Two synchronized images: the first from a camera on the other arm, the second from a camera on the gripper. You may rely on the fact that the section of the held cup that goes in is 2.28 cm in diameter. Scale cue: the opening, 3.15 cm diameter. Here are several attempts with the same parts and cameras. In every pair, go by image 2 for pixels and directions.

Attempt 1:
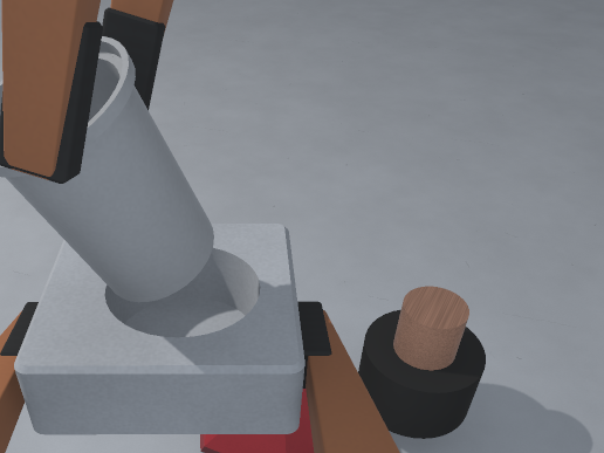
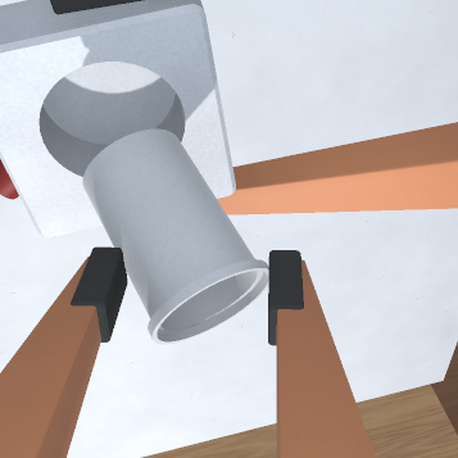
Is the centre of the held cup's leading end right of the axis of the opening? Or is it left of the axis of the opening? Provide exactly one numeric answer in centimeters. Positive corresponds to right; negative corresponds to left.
0.3
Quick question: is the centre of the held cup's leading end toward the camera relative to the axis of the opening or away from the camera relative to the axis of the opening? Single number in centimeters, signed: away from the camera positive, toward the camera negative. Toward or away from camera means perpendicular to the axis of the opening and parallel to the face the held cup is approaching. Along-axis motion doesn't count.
0.4
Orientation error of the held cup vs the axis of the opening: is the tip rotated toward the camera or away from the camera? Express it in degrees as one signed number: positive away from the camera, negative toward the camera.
-19.1
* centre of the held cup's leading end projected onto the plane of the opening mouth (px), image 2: (128, 138)

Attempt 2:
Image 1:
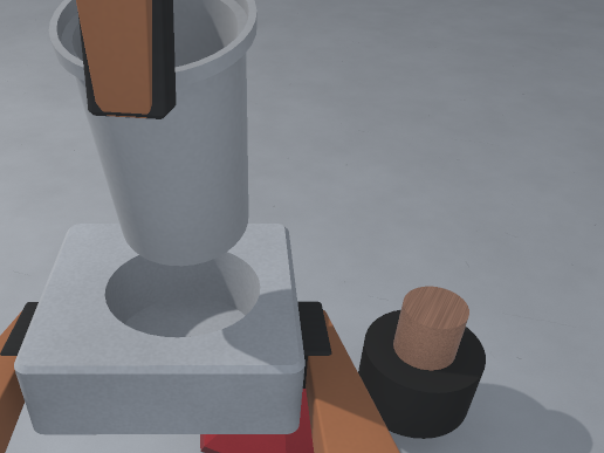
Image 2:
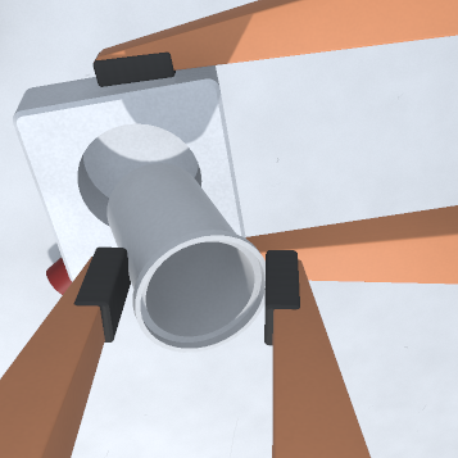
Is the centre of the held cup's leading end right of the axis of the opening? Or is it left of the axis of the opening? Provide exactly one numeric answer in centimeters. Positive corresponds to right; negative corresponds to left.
0.4
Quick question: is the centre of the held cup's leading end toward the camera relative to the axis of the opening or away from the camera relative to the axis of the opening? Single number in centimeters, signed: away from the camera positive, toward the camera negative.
-0.3
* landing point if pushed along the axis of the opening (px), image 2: (156, 172)

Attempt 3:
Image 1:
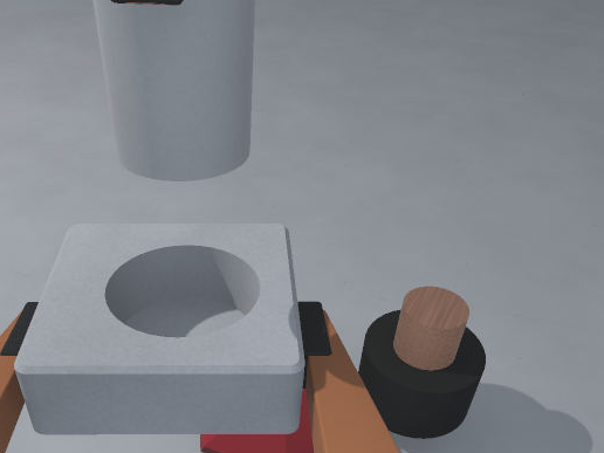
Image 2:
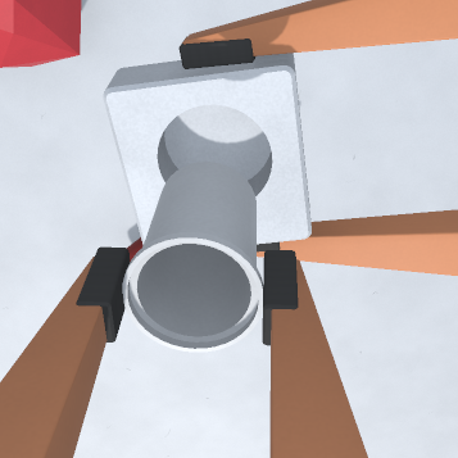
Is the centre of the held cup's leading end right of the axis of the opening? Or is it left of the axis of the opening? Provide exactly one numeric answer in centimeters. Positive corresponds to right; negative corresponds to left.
0.0
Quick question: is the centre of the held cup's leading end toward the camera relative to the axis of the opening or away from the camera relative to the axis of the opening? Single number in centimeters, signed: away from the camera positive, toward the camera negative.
-0.2
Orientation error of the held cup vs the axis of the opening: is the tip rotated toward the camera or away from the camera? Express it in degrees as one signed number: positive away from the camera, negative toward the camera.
0.0
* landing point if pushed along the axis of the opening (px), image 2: (217, 153)

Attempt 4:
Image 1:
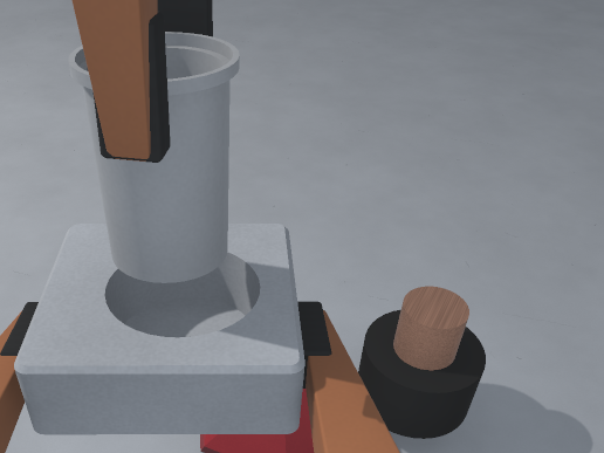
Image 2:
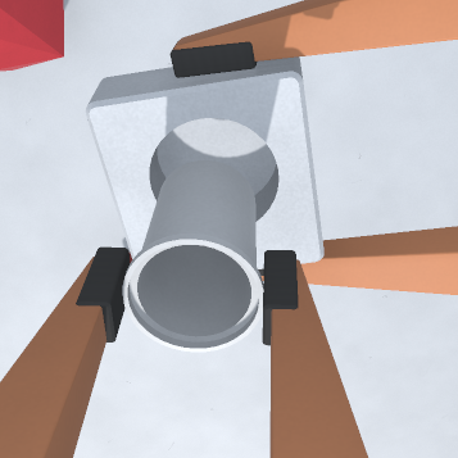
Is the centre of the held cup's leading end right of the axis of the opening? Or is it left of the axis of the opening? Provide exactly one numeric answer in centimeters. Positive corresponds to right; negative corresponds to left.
-0.1
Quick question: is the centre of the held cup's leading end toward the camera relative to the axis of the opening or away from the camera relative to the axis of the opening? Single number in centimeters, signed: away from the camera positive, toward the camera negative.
0.3
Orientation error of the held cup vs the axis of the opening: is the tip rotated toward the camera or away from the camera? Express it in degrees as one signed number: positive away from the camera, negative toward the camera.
0.0
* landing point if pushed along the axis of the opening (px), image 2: (209, 188)

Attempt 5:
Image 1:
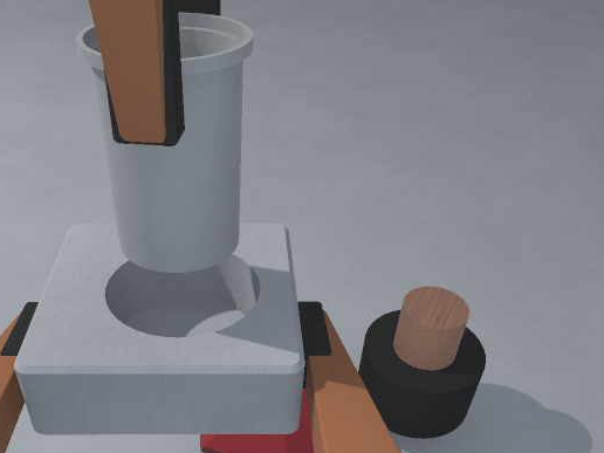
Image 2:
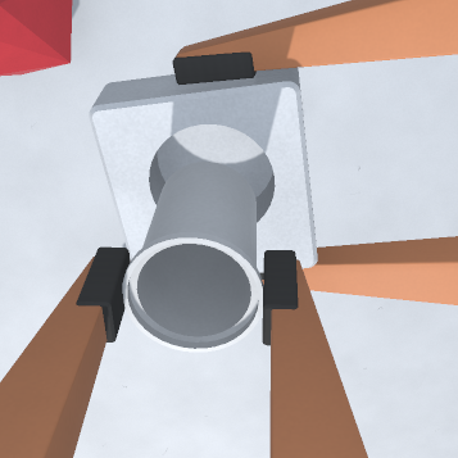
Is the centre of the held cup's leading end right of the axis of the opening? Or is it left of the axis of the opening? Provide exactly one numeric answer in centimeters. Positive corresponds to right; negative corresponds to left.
0.0
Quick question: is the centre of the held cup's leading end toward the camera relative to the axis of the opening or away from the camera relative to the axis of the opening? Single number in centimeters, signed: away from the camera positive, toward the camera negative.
0.0
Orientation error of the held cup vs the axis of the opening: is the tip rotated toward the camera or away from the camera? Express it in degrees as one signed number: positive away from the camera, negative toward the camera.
0.0
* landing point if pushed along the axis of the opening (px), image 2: (212, 184)

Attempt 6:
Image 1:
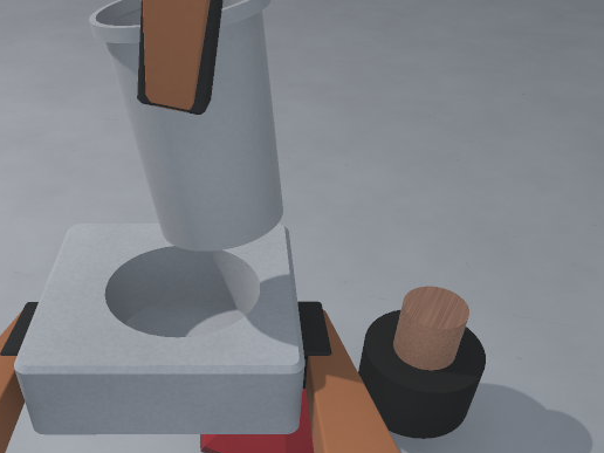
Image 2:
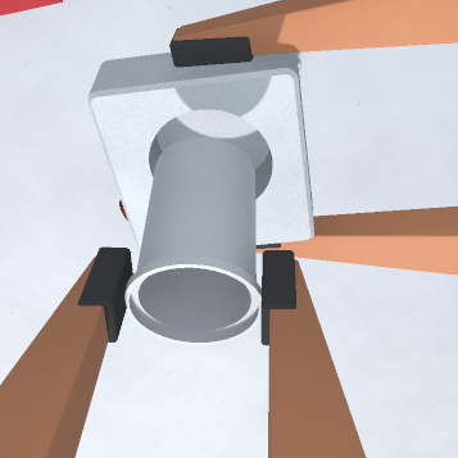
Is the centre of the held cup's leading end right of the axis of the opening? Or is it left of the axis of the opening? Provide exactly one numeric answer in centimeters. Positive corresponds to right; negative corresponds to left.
-0.1
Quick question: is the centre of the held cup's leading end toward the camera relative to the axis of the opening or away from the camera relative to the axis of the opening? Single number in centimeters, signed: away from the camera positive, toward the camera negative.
-0.8
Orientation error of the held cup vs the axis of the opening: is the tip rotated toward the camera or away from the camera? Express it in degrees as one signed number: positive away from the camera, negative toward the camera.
-9.0
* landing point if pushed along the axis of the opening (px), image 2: (210, 136)
